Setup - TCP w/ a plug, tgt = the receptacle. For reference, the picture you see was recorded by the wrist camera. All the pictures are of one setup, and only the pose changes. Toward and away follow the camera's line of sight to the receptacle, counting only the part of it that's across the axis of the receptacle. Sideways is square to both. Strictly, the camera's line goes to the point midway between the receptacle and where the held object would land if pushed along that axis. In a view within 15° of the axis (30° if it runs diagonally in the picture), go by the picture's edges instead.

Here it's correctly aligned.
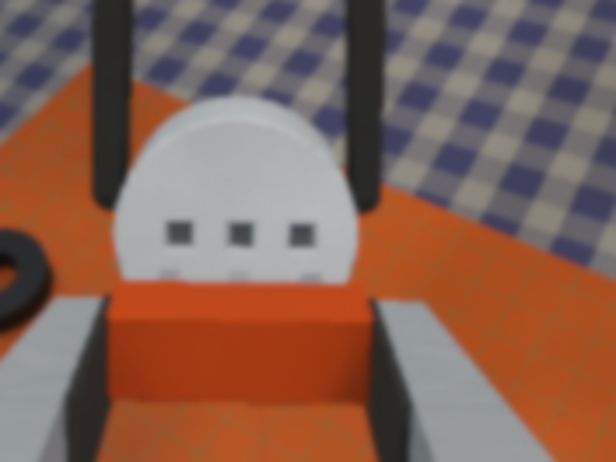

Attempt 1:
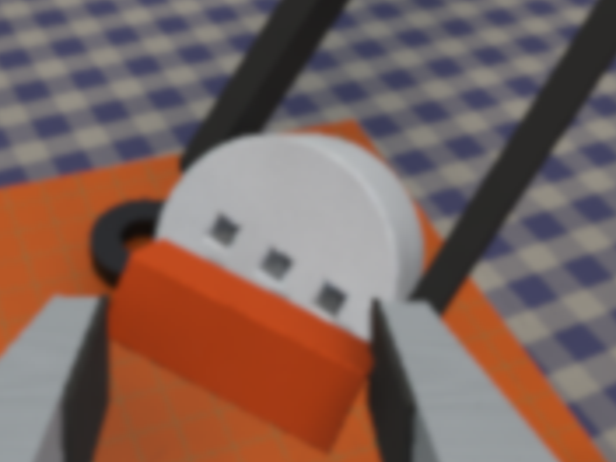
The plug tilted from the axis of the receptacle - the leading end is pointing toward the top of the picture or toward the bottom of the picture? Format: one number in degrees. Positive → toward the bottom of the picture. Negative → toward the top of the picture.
-6

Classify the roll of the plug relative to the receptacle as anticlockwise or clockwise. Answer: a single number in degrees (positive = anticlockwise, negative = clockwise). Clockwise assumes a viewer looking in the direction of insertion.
4

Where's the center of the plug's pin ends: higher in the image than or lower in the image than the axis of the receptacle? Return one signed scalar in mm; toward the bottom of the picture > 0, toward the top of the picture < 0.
5.9

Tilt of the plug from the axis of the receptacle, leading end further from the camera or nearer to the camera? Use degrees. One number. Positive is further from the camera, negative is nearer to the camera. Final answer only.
6

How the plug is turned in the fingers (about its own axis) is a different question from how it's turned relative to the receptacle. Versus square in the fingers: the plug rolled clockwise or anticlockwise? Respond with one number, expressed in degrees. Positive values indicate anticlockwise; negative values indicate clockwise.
-23
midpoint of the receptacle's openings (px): (274, 266)
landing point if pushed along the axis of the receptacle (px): (300, 290)
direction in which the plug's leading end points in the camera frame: [0.24, -0.10, 0.97]
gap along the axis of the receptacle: 13.3 mm

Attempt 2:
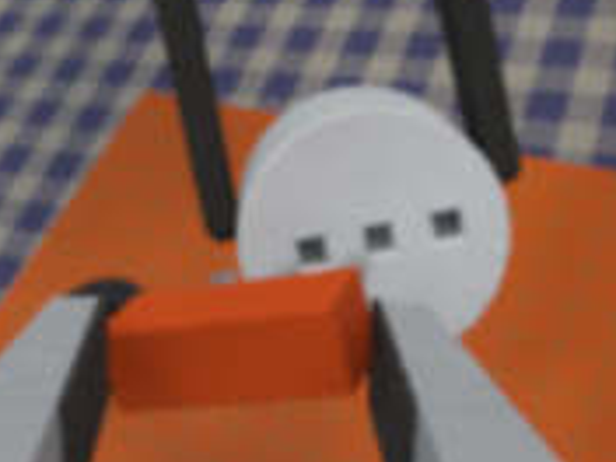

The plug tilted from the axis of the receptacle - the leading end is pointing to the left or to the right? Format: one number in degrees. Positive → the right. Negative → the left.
21

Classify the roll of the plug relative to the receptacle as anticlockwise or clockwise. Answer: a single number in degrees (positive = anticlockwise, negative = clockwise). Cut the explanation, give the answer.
3

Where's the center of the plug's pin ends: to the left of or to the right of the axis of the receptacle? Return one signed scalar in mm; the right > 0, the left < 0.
-16.1

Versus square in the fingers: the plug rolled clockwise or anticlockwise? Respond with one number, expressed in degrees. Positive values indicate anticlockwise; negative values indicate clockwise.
17
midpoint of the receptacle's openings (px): (379, 240)
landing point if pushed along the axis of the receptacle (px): (289, 258)
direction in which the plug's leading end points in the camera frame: [0.35, -0.30, 0.89]
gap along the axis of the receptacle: 7.3 mm

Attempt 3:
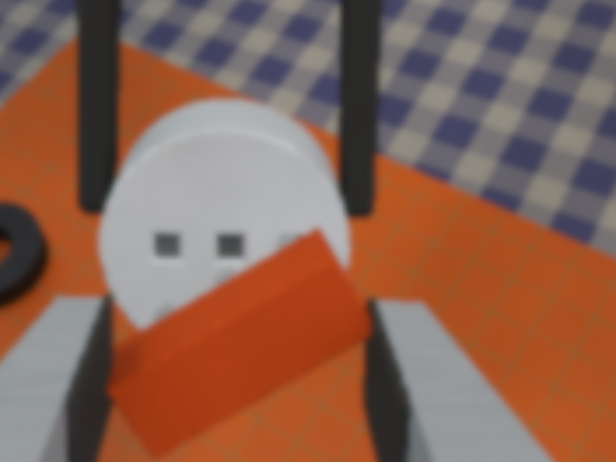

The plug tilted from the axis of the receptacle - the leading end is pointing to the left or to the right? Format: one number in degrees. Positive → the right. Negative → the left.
-5

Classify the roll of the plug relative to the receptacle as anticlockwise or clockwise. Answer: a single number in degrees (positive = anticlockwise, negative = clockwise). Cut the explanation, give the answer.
31

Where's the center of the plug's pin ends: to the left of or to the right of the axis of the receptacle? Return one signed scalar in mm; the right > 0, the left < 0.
0.0

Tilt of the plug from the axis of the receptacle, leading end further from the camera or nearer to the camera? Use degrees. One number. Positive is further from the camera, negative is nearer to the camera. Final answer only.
3

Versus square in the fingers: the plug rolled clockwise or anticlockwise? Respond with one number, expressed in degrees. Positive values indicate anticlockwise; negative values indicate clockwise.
31
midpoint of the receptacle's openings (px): (229, 248)
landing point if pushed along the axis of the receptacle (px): (230, 238)
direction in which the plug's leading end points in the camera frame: [-0.07, -0.24, 0.97]
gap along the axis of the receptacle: 20.3 mm

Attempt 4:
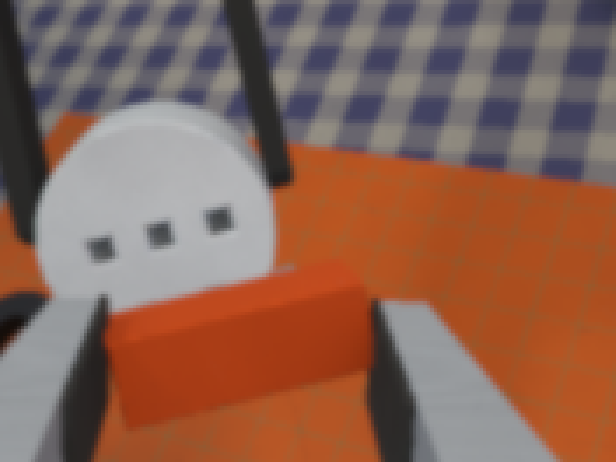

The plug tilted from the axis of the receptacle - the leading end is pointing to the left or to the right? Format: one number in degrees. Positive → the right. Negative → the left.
-7

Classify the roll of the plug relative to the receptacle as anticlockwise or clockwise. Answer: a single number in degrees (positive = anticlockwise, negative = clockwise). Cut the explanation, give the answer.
-3

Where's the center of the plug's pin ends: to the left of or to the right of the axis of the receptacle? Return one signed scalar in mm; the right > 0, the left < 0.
11.9

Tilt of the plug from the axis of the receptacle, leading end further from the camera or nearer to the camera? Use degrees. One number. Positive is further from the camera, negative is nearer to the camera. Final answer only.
6

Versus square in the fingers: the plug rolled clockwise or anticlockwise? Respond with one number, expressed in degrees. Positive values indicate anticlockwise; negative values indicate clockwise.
13
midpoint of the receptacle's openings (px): (160, 237)
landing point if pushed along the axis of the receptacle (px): (220, 246)
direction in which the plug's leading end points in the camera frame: [-0.14, -0.14, 0.98]
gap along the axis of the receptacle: 28.3 mm

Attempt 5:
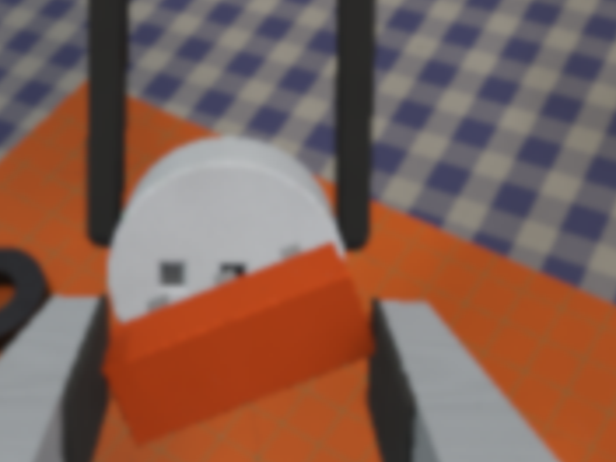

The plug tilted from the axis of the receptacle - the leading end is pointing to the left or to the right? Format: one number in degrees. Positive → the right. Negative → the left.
-5

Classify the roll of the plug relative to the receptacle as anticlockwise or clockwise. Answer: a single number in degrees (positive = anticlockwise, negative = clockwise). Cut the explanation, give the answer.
22

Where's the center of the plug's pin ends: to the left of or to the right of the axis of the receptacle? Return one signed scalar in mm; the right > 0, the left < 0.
-1.0

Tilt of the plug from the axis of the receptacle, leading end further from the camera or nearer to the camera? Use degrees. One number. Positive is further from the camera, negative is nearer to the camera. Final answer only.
0

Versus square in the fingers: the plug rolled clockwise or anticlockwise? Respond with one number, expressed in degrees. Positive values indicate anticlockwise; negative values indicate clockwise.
22
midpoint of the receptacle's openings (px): (232, 277)
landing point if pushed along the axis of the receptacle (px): (229, 231)
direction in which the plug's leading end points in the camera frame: [-0.08, -0.23, 0.97]
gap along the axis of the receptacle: 28.8 mm

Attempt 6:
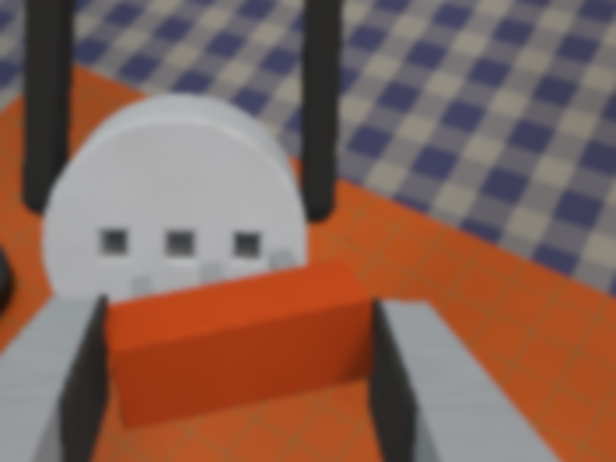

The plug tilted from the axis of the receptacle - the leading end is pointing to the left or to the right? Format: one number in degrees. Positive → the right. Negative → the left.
-11

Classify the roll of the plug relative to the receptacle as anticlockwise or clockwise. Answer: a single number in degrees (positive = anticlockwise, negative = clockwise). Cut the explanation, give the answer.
9

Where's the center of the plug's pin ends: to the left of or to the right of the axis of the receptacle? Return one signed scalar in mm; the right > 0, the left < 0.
6.0

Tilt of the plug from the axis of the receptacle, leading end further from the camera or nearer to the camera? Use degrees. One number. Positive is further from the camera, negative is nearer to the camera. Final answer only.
-2

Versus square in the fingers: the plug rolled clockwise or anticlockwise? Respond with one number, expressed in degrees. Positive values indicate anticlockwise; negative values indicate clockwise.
8
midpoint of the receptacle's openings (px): (180, 246)
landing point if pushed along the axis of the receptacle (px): (212, 254)
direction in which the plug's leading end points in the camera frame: [-0.18, -0.30, 0.94]
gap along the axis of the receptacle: 10.1 mm
